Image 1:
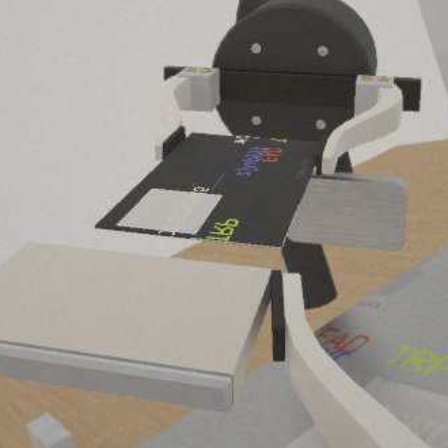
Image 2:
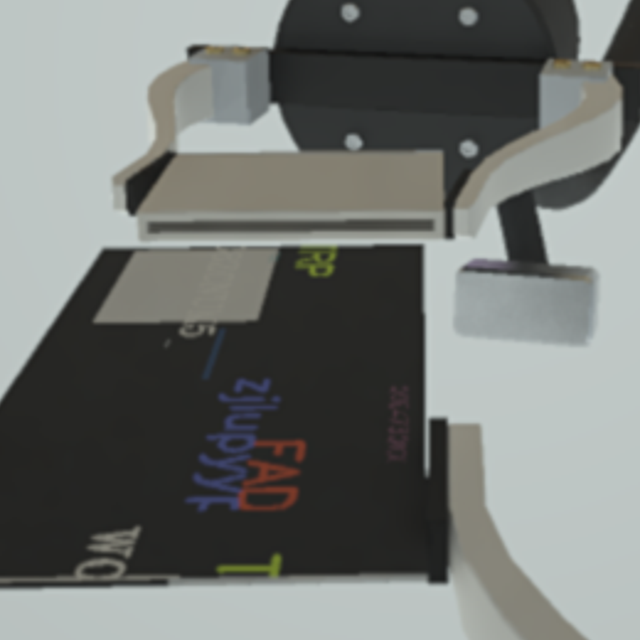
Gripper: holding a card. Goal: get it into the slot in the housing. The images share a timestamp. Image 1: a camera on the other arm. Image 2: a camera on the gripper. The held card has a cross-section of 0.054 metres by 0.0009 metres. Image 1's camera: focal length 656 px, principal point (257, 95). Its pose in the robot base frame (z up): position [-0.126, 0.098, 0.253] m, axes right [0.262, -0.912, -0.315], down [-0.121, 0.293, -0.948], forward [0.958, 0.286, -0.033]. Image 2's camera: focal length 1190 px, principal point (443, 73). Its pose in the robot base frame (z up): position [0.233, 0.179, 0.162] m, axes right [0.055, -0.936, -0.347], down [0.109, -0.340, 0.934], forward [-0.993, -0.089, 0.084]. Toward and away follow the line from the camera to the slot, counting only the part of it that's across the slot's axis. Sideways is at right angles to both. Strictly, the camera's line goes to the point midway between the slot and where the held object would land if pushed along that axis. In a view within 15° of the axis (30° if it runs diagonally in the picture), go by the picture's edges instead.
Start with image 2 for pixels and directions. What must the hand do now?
Shift the card 3 mm to the right and 7 mm further from the camera. Then push it straight in.
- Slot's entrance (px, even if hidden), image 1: (146, 266)
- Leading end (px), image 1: (184, 237)
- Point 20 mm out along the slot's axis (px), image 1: (175, 227)
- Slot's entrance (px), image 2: (290, 226)
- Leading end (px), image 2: (264, 247)
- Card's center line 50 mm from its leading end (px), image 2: (214, 398)
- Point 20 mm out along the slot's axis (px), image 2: (276, 267)
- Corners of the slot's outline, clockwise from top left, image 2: (146, 221), (434, 218), (434, 231), (147, 233)
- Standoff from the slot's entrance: 29 mm
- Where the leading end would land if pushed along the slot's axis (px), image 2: (285, 189)
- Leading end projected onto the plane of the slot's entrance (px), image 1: (145, 294)
